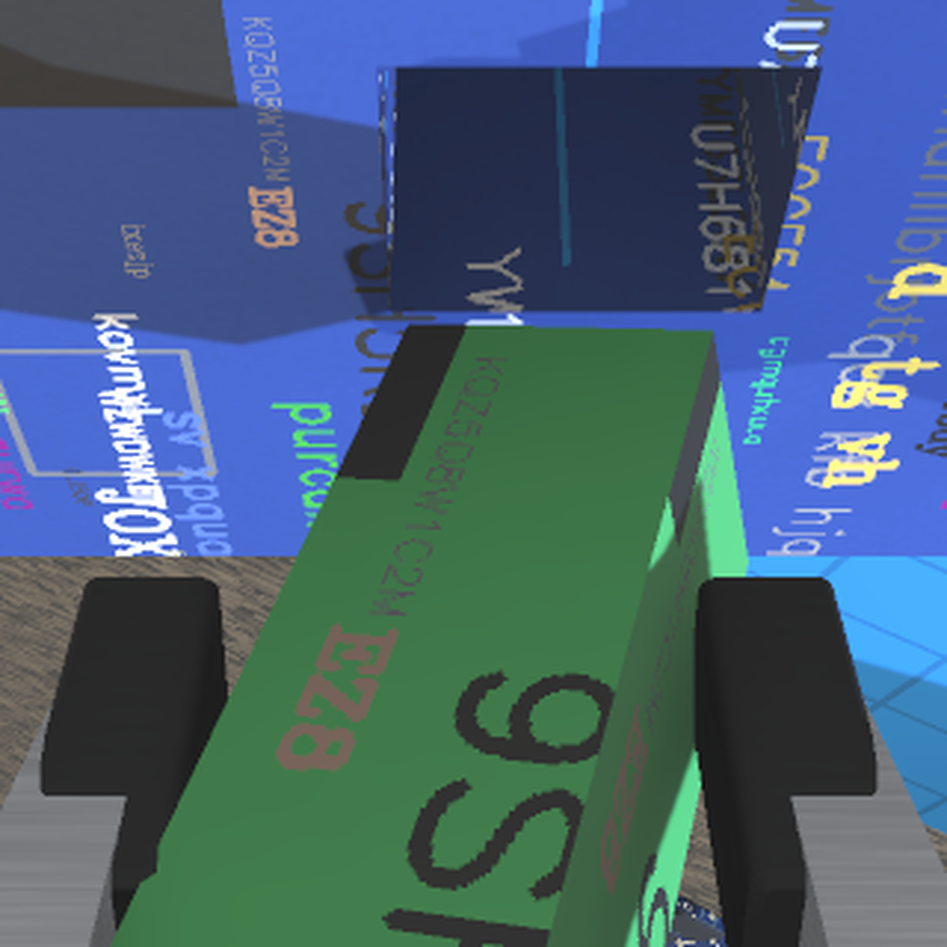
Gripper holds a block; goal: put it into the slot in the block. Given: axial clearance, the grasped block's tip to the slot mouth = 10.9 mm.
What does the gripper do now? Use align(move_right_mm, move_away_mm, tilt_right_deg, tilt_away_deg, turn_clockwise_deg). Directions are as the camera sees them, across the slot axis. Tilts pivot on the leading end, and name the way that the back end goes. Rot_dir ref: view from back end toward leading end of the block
align(0.7, -6.4, 15, 18, 14)

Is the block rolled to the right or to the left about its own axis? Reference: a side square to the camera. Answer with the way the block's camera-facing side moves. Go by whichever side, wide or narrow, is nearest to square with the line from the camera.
Left

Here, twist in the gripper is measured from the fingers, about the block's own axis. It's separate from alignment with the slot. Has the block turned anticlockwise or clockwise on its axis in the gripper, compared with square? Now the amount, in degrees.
12° anticlockwise

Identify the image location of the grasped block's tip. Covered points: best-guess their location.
(585, 434)

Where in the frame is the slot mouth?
(586, 200)

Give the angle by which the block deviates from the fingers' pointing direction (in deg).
18

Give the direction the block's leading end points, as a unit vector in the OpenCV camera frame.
[0.28, -0.59, 0.76]

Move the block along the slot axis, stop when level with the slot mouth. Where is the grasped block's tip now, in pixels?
(577, 268)

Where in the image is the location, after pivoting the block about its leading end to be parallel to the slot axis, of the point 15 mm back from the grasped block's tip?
(597, 703)
